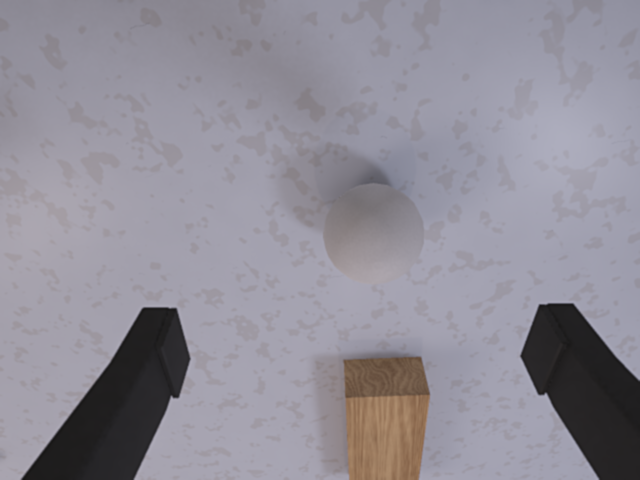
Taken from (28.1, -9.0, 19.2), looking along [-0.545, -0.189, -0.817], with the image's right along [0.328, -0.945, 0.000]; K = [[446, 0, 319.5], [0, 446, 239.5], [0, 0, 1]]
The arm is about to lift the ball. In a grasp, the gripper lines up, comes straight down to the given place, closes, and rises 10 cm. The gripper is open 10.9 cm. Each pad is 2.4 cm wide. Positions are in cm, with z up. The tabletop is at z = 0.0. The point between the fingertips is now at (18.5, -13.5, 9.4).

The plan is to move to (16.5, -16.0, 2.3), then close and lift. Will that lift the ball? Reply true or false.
true

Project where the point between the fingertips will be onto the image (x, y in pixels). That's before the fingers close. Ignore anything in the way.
(379, 261)

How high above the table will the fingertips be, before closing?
2.3 cm

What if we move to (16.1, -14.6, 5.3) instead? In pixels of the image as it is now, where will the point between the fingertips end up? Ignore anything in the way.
(352, 303)

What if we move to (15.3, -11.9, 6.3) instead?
(285, 317)

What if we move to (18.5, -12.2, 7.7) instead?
(315, 285)

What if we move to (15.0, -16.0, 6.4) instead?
(375, 346)

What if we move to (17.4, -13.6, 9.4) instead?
(345, 353)

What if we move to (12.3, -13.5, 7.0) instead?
(299, 385)

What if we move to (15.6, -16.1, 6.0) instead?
(382, 331)

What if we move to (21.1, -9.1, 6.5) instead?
(252, 178)
